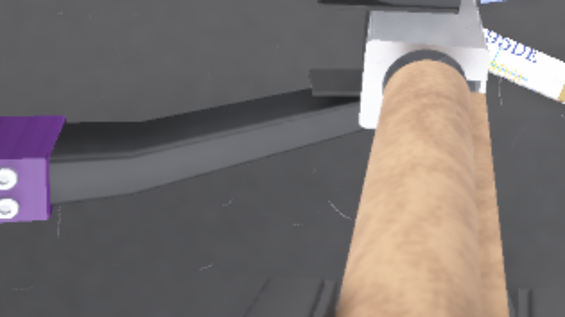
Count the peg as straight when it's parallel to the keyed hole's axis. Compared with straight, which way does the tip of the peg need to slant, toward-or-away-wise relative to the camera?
Toward the camera
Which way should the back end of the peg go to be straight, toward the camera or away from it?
Away from the camera, by 3°.
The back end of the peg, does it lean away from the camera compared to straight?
No
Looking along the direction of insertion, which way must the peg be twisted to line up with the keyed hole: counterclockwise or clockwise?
clockwise
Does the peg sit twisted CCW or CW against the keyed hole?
It sits twisted 2° CCW.
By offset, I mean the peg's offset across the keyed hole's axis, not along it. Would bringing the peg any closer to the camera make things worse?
Yes
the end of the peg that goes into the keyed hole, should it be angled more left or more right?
left
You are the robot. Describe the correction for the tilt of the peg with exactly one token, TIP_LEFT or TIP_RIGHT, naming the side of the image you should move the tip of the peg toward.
TIP_LEFT
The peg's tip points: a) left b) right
b
